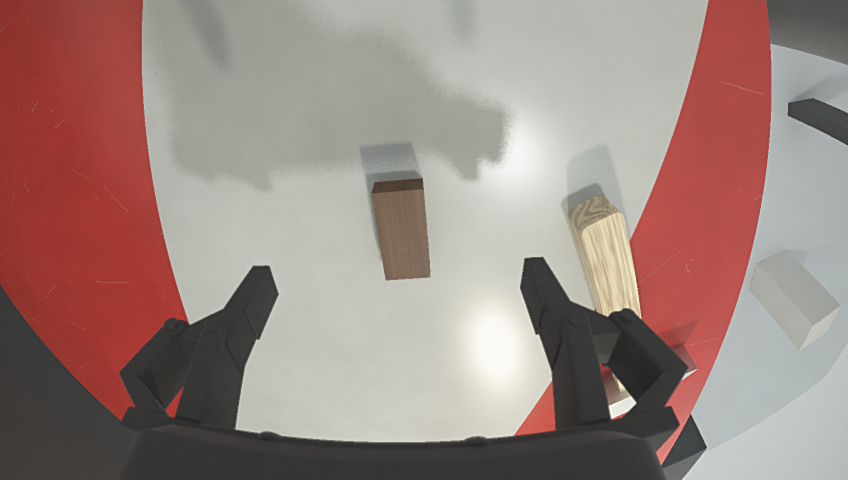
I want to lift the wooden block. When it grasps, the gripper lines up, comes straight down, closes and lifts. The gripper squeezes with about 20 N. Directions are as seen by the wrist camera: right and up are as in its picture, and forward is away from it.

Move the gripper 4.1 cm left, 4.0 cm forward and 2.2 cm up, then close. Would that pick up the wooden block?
No.

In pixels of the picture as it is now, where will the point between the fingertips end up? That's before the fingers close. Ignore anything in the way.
(309, 217)

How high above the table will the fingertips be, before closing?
0.5 cm
